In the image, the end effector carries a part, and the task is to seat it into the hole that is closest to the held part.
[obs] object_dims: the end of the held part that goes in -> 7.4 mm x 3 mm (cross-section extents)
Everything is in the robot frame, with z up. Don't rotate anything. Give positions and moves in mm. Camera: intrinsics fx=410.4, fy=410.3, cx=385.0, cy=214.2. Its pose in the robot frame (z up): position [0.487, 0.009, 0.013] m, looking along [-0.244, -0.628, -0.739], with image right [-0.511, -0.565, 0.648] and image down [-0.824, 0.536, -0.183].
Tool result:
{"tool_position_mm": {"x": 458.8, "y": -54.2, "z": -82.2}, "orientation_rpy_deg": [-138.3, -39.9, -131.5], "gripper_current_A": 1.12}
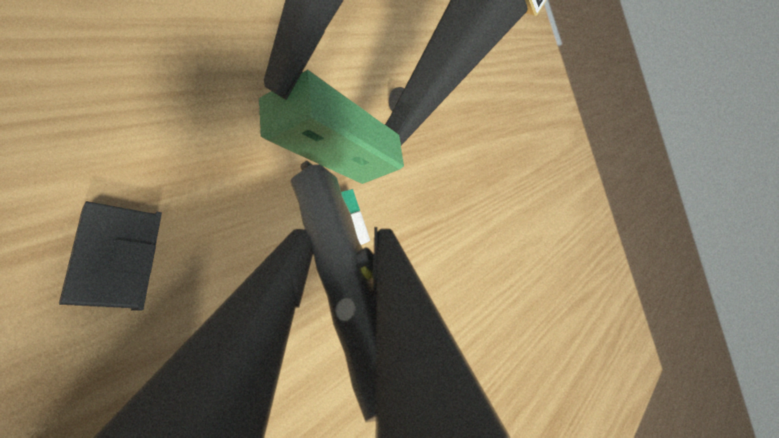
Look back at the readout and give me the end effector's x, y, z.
{"x": 458.8, "y": -54.2, "z": -82.2}
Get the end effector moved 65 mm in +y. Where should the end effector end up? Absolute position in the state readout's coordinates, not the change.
{"x": 458.8, "y": 10.8, "z": -82.2}
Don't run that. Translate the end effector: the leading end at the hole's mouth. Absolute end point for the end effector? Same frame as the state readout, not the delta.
{"x": 466.2, "y": -63.2, "z": -83.8}
